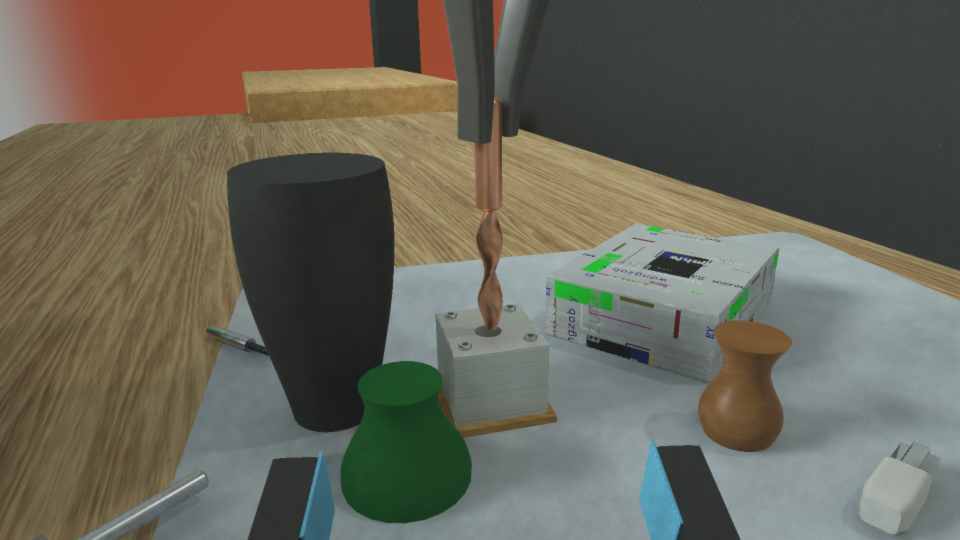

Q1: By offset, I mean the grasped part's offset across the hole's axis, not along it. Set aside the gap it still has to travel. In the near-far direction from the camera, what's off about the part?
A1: It's too near the camera.
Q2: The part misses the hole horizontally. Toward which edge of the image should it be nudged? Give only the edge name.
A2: left
